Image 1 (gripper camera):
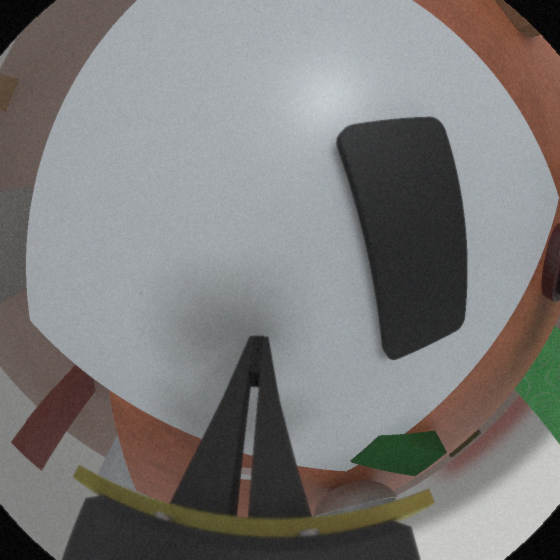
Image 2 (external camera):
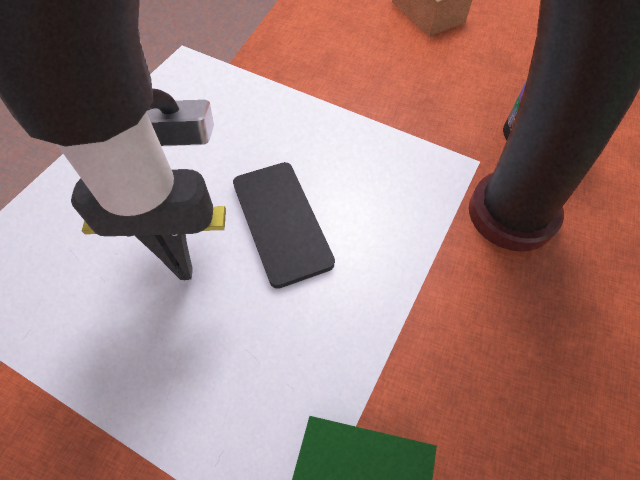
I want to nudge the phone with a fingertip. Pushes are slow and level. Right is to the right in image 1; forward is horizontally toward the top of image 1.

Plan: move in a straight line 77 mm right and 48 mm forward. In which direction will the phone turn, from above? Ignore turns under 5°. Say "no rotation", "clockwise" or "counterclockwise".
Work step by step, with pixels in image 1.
The push goes from (259, 342) to (402, 261).
In image 1, it goes mostly right.
The center of mass is at (422, 245).
The push's line passes through the center of mass.
Pushing right, through the center of mass, slides it with almost no turn.
Answer: no rotation

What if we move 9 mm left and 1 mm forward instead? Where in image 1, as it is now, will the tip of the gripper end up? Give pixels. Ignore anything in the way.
(243, 340)

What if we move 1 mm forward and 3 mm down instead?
(259, 338)
